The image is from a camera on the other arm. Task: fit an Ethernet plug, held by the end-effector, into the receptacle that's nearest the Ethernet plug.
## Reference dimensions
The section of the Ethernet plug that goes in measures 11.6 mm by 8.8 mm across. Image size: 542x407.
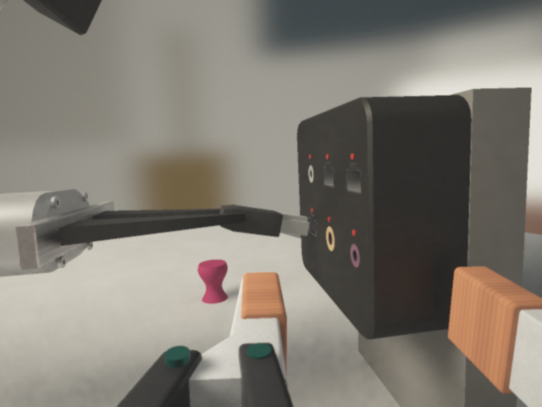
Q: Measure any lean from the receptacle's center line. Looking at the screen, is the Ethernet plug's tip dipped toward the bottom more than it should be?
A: Yes

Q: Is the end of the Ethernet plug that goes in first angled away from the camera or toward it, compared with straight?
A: away

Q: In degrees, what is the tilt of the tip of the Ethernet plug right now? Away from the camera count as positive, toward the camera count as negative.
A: +8°

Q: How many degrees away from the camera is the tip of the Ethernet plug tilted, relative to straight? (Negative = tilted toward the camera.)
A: 8°
